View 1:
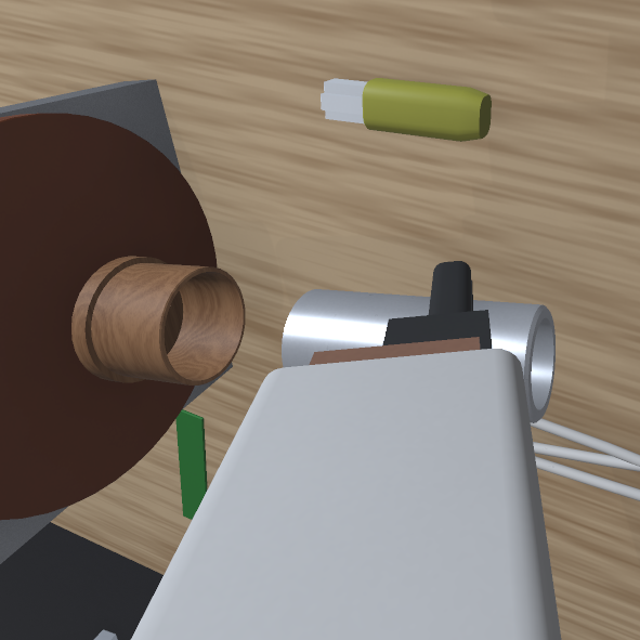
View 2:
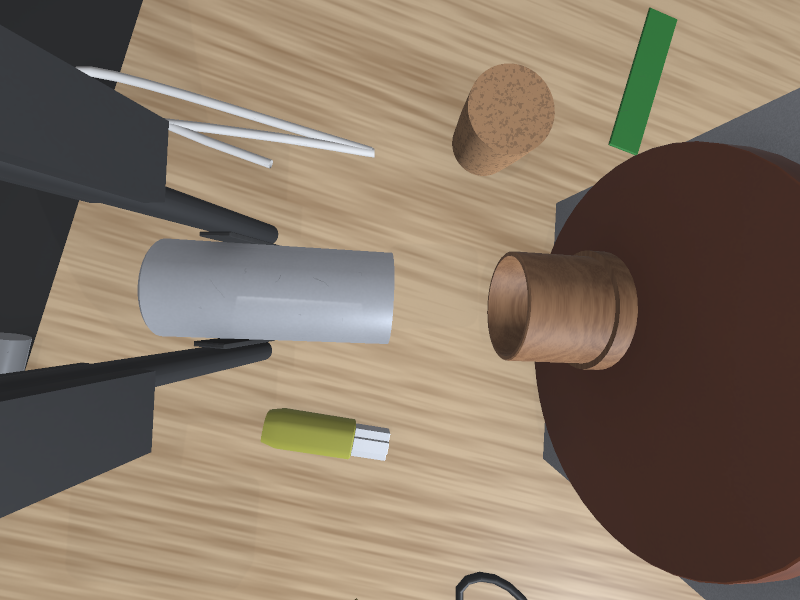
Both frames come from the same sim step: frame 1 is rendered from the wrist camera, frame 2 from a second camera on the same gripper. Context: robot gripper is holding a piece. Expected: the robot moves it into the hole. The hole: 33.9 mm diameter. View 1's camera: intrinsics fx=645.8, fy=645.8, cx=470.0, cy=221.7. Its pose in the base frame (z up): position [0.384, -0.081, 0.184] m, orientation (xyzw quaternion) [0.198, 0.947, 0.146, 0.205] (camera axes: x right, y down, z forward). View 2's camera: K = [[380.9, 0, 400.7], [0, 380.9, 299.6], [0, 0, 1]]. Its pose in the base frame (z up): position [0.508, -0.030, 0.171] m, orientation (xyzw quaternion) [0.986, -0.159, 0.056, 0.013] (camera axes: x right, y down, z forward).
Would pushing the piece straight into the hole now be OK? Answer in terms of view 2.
Yes. It's lined up and straight, so guide it straight in.
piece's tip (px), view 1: (313, 339)
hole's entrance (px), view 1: (206, 325)
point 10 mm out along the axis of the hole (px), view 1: (232, 328)
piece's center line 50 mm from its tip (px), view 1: (473, 356)
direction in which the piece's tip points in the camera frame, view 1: [-0.94, -0.02, 0.35]
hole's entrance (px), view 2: (505, 305)
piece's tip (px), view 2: (389, 298)
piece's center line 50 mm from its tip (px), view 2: (228, 290)
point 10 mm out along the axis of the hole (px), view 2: (476, 304)
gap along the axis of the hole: 0.0398 m
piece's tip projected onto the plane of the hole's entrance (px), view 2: (506, 304)
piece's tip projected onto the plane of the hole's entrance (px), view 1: (204, 328)
